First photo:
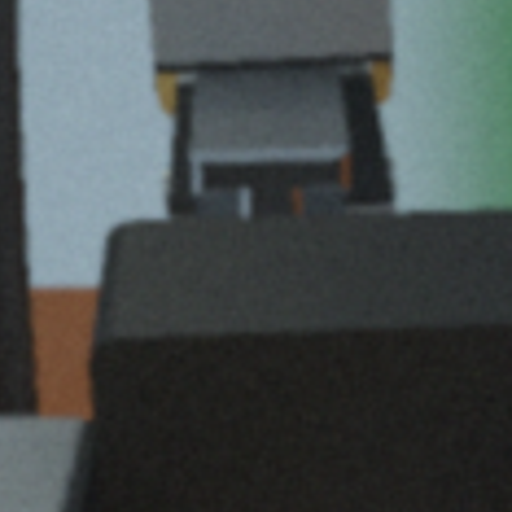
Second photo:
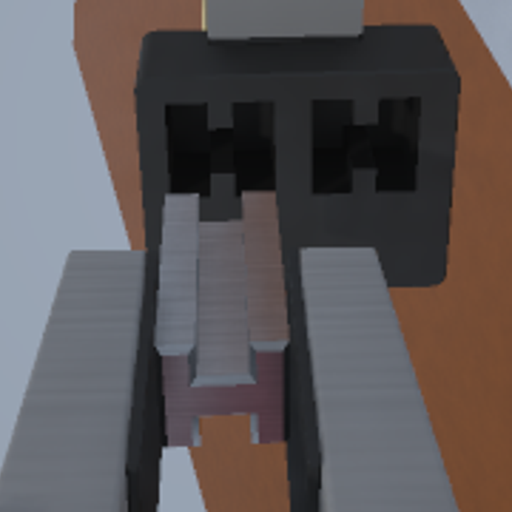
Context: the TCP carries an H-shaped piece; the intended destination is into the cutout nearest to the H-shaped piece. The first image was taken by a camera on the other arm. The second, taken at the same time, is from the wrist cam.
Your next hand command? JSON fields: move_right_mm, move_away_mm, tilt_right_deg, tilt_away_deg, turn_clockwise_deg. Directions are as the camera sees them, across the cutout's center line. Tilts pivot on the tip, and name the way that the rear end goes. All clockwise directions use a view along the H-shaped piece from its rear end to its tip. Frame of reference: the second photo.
{"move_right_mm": 0.0, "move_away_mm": -0.6, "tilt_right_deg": 0, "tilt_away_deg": 0, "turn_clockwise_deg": 0}
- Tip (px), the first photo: x=272, y=223
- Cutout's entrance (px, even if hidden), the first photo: x=270, y=351
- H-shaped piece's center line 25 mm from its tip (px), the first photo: x=266, y=104
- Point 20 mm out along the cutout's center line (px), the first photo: x=265, y=224
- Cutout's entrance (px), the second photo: x=221, y=151
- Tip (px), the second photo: x=221, y=236
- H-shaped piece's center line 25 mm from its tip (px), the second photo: x=223, y=373
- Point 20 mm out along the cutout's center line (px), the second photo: x=221, y=231
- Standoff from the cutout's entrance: 20.1 mm
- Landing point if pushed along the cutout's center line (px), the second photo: x=221, y=155
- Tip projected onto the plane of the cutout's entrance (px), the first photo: x=278, y=350
